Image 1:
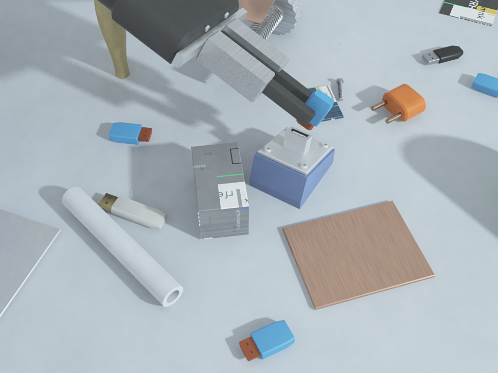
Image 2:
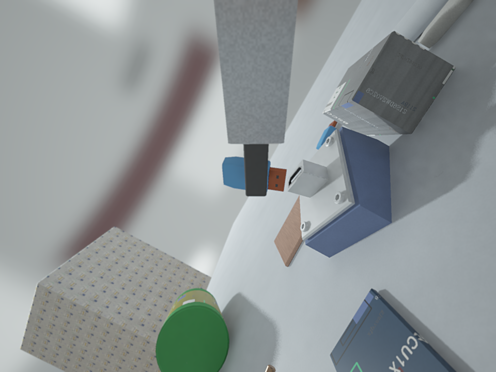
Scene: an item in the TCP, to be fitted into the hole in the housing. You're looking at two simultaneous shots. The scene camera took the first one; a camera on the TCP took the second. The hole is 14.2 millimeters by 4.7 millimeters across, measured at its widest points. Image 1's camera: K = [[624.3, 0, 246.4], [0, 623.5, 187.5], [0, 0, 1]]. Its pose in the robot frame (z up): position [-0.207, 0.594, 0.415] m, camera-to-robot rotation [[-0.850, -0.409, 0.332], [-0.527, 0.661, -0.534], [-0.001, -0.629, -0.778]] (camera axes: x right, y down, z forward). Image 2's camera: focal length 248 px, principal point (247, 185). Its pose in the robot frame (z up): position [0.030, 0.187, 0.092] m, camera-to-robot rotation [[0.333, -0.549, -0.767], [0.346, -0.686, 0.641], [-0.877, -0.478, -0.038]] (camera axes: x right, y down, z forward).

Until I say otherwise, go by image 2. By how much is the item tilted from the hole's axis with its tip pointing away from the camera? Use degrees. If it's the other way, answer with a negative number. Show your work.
If it were straight, the item would be seen about 69° from end-on
It's seen about 90° from end-on
Its rear end leans 90 - 69 = 21° away from the camera, so its tip points toward the camera
=> -21

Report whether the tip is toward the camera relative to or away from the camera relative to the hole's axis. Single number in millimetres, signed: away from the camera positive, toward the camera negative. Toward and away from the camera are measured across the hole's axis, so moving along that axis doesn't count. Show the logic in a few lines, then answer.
Image 2: tip at (285, 179), hole at (294, 175)
Image 1: tip at (303, 125), hole at (299, 133)
Let g be the gap along the axis, d the offset away from image 2's camera, and s the offset downward in image 2
s ≈ 3.4 mm
In image 2 it looks 4.0 mm out along the axis: 0.92 g + 0.38 d - 0.01 s = 4.0
In image 1 it looks 6.8 mm out along the axis: 0.86 g - 0.45 d + 0.23 s = 6.8
Solving: g = 5.5 mm, d = -2.8 mm
=> -2.8

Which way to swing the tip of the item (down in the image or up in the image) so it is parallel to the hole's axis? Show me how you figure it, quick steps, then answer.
Tip at (285, 179)
30 mm back along its center line: (231, 172)
If it were straight, that would be at (232, 164)
The difference has a component of 8.7 px down in the image
At about 1.88 px/mm, that's 8.7 / 1.88 = 4.6 mm
Its rear end leans asin(4.6 / 30) = 9° that way, so its tip points up in the image
=> down
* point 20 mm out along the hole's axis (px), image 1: (304, 110)
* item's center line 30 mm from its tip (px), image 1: (322, 100)
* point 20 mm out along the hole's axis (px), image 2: (261, 165)
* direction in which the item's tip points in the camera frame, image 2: [0.98, 0.14, -0.15]
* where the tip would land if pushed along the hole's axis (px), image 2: (294, 182)
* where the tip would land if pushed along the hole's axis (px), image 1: (302, 131)

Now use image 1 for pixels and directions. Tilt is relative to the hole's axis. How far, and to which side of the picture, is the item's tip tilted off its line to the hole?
17° to the left

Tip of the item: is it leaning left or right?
Left.

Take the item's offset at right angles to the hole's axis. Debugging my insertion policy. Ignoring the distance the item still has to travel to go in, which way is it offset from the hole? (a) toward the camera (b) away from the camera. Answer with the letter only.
b

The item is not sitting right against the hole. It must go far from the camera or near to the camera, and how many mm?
Near to the camera, by 4.0 mm.
